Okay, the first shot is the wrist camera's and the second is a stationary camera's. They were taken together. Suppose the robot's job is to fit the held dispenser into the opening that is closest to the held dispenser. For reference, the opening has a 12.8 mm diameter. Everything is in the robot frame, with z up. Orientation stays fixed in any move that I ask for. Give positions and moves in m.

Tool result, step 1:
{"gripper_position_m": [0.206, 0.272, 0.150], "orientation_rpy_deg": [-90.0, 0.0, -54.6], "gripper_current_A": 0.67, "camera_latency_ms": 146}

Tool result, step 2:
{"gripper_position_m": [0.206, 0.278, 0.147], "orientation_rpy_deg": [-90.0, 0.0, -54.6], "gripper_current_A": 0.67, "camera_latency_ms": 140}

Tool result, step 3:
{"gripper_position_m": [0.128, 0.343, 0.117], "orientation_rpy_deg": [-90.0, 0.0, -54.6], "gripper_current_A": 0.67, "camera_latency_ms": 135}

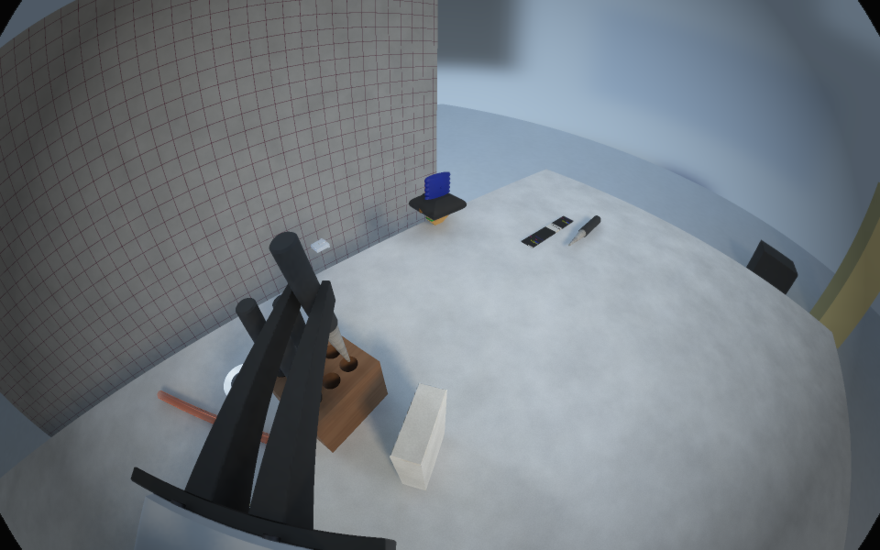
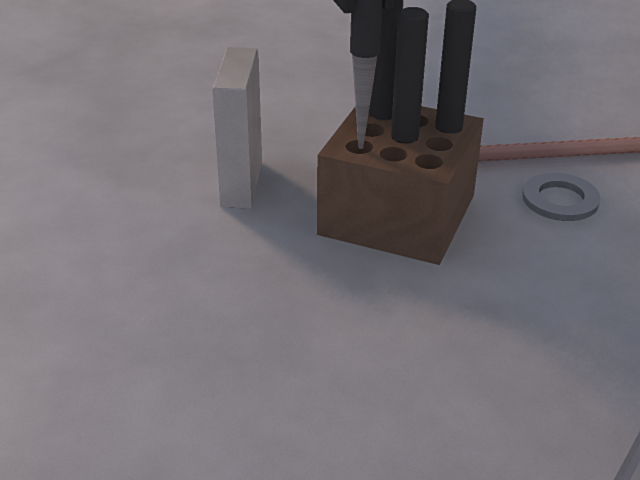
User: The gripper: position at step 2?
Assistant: [0.206, 0.278, 0.147]
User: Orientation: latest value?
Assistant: [-90.0, 0.0, -54.6]
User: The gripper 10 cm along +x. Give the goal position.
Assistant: [0.228, 0.343, 0.117]
